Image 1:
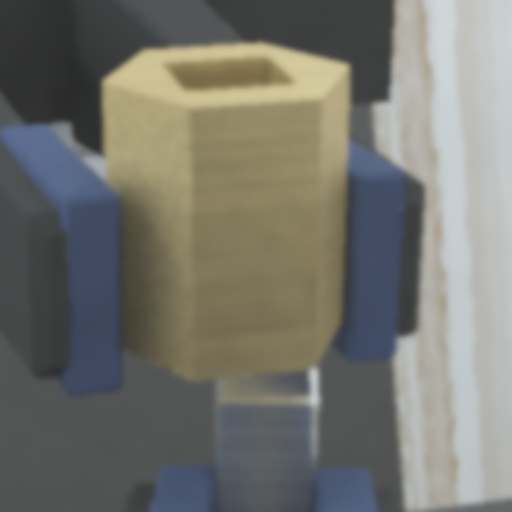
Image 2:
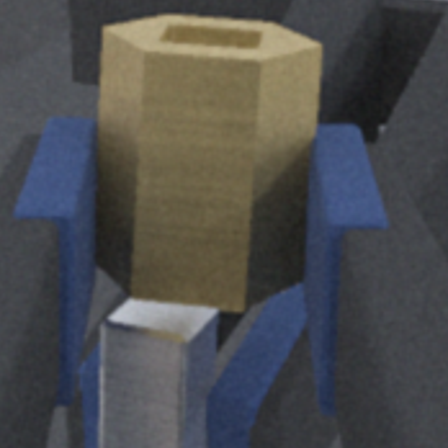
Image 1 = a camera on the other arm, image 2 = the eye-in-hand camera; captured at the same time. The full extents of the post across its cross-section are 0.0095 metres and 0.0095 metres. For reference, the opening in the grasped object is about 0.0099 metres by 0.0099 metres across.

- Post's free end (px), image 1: (267, 377)
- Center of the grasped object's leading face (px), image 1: (229, 333)
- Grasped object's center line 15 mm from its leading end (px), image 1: (228, 181)
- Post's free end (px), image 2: (160, 311)
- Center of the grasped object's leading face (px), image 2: (197, 273)
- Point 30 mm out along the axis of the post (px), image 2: (169, 30)
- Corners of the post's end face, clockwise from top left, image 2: (108, 319), (140, 290), (211, 304), (182, 334)
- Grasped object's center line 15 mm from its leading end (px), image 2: (205, 131)
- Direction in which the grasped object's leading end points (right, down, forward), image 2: [-0.06, 0.99, 0.15]
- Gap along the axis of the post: 4.6 mm
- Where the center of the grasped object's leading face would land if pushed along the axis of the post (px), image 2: (195, 315)
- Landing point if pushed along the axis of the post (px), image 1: (228, 379)

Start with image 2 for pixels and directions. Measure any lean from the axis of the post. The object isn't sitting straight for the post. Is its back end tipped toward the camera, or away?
Away

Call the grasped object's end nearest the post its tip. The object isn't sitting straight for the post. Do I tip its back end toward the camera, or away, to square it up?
Toward

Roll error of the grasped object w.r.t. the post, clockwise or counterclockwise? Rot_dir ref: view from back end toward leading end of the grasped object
Counterclockwise

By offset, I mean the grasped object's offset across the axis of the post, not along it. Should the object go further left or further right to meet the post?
left

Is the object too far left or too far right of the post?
right

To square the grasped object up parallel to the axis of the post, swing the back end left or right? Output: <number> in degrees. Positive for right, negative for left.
-1

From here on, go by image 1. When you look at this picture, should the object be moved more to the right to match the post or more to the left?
right
